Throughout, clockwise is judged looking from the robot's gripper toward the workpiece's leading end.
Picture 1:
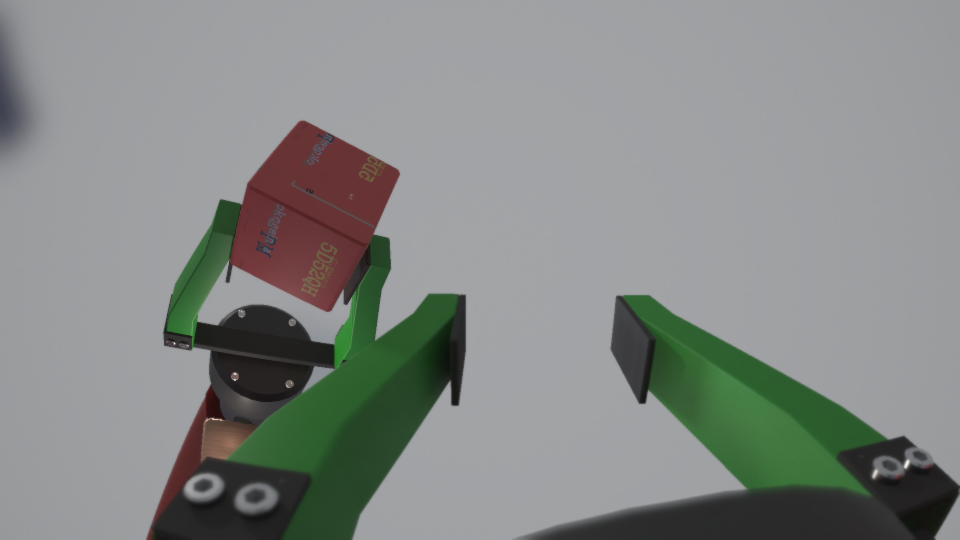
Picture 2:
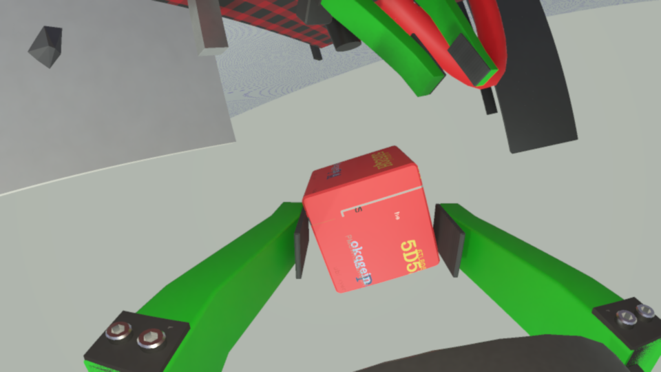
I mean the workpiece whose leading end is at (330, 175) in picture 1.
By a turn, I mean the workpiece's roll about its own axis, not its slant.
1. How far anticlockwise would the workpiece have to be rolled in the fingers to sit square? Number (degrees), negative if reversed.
-18.6
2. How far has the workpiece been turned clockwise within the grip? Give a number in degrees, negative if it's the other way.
-18.6
